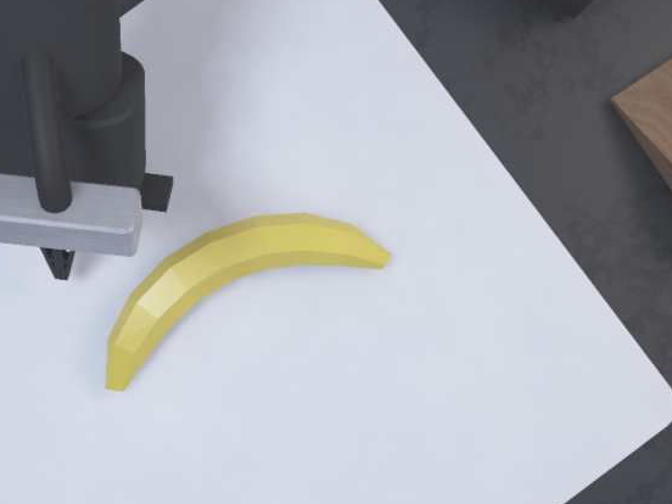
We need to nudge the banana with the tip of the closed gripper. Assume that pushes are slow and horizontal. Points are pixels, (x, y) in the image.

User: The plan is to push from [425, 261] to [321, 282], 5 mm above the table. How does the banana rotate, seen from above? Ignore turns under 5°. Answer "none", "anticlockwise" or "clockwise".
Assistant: none
